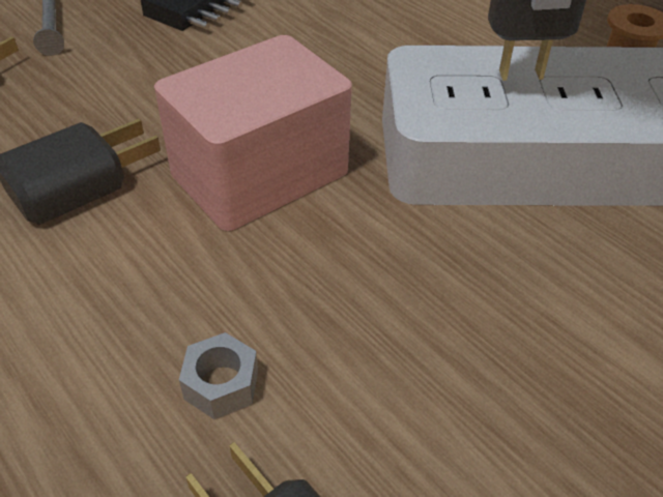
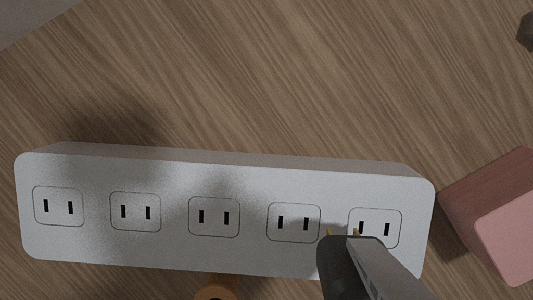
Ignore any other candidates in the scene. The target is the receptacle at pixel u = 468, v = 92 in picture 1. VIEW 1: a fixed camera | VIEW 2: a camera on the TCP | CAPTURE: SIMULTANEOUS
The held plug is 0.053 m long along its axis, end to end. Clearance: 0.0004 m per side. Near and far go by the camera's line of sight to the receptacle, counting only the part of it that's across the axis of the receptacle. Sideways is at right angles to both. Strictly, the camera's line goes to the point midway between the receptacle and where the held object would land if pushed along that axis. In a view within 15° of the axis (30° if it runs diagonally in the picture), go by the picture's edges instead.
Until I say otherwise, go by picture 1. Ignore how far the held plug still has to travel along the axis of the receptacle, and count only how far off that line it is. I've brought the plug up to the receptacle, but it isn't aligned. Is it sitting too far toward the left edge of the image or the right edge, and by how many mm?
The right edge, 16 mm
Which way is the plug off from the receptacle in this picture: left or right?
right
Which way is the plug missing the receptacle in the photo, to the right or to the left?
It's missing it to the right.
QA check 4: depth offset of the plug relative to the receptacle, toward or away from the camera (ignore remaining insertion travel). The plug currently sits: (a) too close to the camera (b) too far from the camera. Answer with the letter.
b
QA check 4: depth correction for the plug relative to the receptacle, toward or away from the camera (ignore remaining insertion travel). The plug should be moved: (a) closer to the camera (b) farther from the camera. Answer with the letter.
a
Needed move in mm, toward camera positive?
5 mm
